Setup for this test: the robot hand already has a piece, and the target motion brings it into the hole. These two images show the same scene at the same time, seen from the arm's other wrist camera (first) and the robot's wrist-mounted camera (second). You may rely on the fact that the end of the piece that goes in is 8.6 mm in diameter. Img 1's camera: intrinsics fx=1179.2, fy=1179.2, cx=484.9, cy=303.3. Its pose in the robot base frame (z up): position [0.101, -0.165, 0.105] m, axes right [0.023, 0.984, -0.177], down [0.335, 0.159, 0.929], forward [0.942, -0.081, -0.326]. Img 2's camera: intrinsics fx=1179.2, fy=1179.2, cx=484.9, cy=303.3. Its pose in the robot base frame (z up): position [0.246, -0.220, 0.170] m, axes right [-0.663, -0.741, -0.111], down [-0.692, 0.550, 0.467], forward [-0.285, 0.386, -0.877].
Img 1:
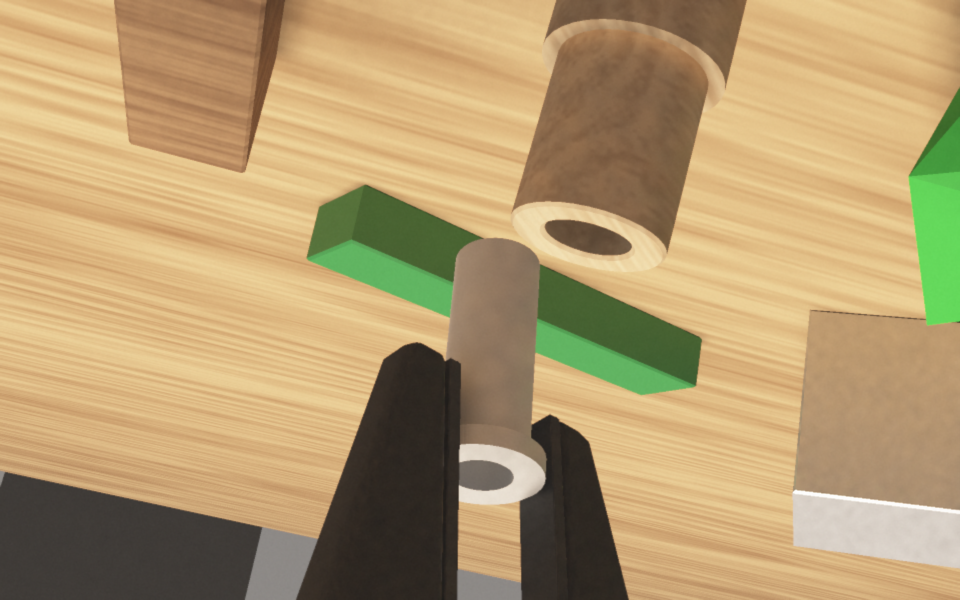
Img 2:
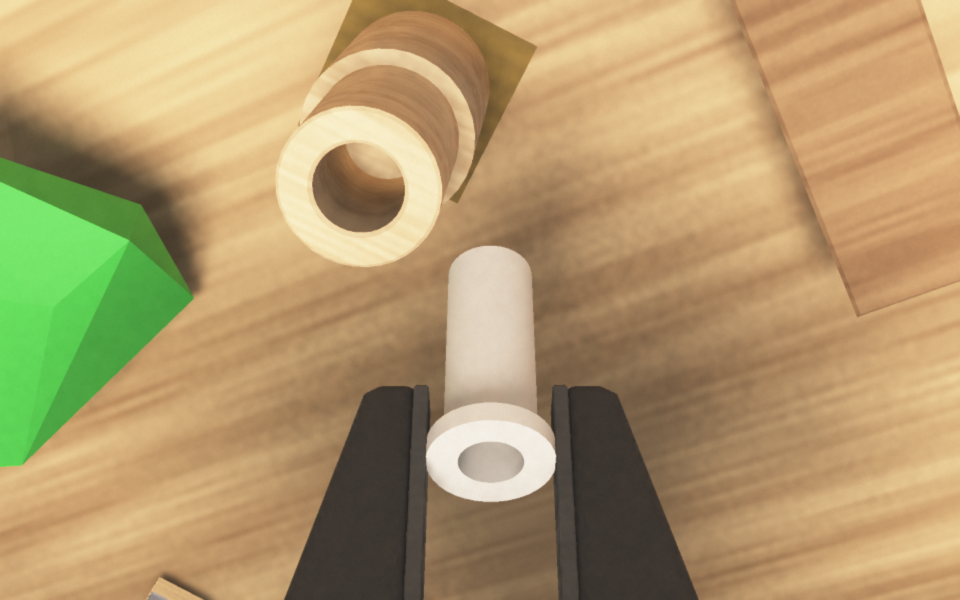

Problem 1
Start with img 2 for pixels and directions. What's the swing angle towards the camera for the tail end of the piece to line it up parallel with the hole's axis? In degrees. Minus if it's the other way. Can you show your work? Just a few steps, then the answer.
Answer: Tip at [490, 276]
20 mm back along its center line: [490, 426]
If it were straight, that would be at [475, 359]
The difference has a component of 65.2 px away from the camera
At about 9.98 px/mm, that's 65.2 / 9.98 = 6.5 mm
Its tail end leans asin(6.5 / 20) = 19° that way, so its tip points towards the camera
Answer: 19

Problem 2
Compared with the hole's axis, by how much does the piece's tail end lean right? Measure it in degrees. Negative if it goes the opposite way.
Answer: 10

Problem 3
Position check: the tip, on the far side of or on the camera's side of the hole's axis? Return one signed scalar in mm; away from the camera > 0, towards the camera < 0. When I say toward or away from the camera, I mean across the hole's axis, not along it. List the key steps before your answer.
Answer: Img 2: tip at [490, 276], hole at [357, 189]
Img 1: tip at [497, 264], hole at [587, 240]
Let g be the gap along the axis, d the offset away from img 2's camera, and s the offset to the right in img 2
s ≈ 16.4 mm
In img 2 it looks 1.1 mm out along the axis: 0.34 g + 0.92 d - 0.17 s = 1.1
In img 1 it looks 4.6 mm out along the axis: 0.94 g - 0.18 d - 0.3 s = 4.6
Solving: g = 10.2 mm, d = 0.5 mm
Answer: 0.5
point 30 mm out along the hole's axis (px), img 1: [519, 491]
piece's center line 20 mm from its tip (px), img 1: [484, 435]
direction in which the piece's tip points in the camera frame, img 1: [0.07, -0.81, 0.58]
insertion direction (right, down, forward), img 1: [0.27, -0.92, 0.28]
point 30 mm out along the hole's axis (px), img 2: [300, 292]
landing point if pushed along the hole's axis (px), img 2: [495, 243]
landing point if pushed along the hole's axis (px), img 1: [523, 174]
